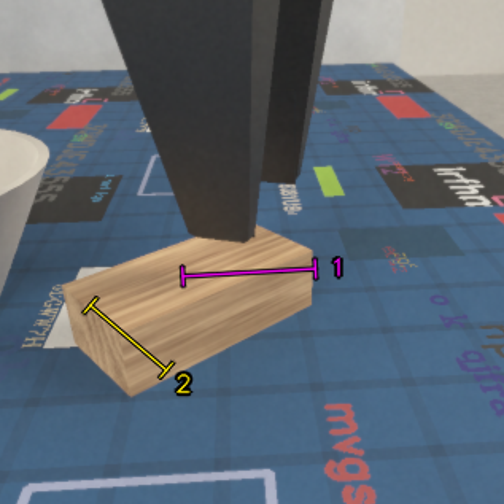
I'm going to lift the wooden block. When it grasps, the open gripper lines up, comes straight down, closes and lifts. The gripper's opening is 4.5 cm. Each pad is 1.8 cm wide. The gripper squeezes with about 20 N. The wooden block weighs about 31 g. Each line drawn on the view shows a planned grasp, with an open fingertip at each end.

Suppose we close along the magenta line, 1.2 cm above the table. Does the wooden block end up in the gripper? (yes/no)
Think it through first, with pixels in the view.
Open fingertips: (182, 276) and (315, 268)
Way in: a finger hits the wooden block at (176, 264).
Answer: no
